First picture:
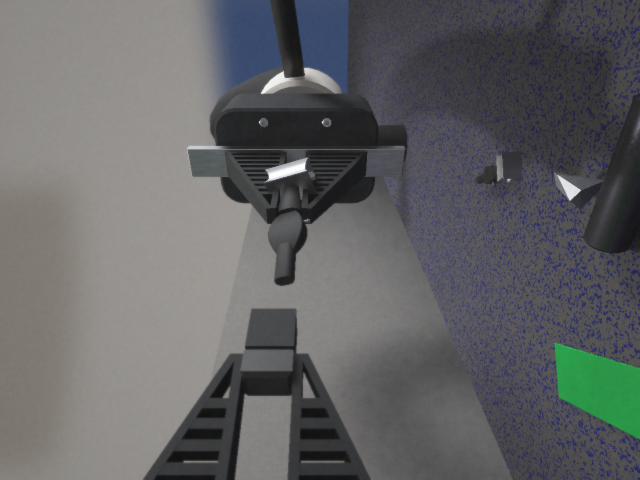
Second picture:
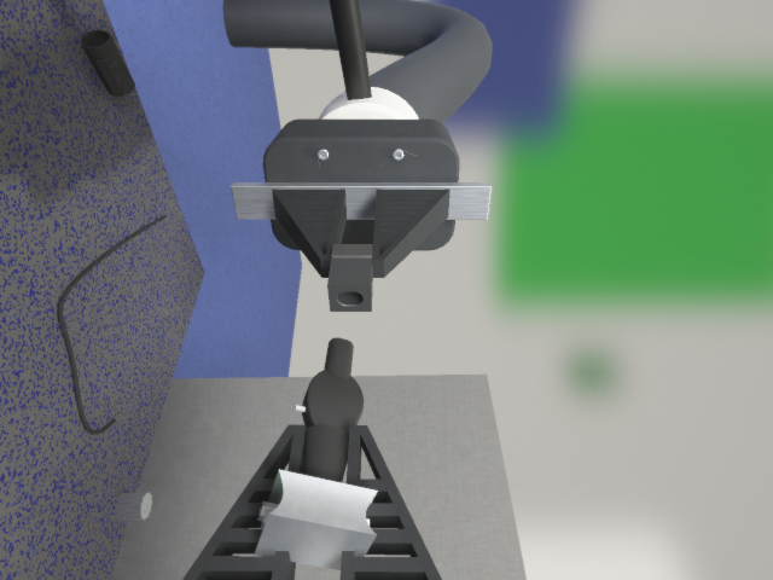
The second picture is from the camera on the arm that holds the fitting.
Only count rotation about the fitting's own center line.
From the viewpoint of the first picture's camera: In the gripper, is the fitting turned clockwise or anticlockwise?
anticlockwise
